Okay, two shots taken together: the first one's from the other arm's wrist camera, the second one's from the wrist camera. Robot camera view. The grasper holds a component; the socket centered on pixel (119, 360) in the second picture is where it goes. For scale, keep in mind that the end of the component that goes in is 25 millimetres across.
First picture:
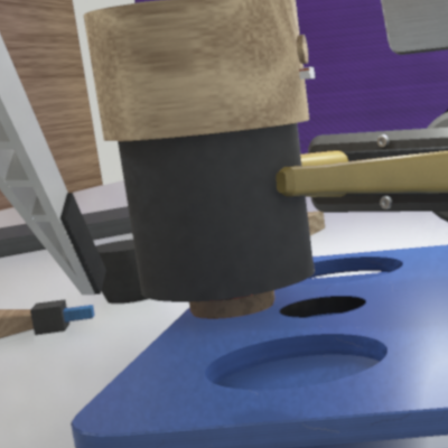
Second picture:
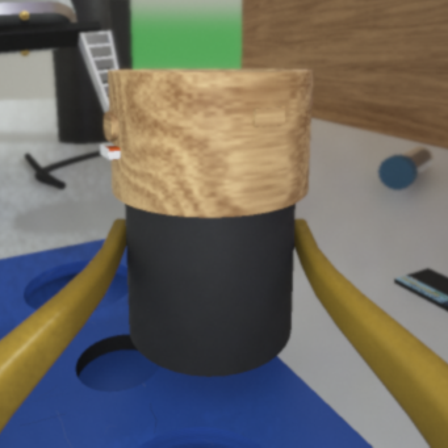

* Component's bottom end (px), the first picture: (233, 308)
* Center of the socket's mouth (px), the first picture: (322, 306)
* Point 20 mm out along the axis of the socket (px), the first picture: (314, 238)
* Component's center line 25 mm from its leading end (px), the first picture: (221, 225)
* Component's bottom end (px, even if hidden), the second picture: (210, 343)
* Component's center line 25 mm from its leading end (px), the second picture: (210, 270)
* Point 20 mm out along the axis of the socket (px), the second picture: (117, 298)
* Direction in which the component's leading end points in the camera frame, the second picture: [0.00, 0.99, 0.16]
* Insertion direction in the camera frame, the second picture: [0.00, 0.99, 0.16]
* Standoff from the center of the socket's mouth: 0 mm
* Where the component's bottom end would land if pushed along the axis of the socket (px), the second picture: (210, 344)
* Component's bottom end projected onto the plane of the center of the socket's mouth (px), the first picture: (233, 308)
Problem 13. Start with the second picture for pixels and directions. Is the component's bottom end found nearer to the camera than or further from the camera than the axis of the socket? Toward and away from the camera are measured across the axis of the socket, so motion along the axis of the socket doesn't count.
Further
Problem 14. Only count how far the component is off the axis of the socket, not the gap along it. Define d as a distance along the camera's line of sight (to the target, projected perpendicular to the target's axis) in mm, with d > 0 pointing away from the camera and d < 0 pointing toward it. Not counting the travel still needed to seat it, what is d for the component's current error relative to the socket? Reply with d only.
4
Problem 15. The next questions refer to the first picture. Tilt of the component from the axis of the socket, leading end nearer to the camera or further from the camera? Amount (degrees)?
0°
